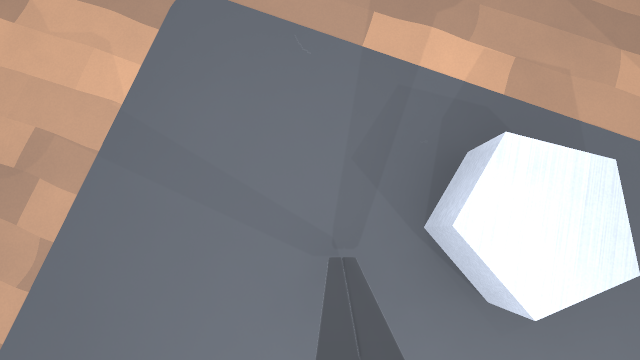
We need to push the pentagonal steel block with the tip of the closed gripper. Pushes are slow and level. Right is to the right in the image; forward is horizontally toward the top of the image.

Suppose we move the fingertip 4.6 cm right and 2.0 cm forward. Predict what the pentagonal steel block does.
It slides, and turns clockwise by about 15° (seen from above).

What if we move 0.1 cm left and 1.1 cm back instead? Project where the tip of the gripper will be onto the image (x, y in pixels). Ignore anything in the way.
(339, 292)
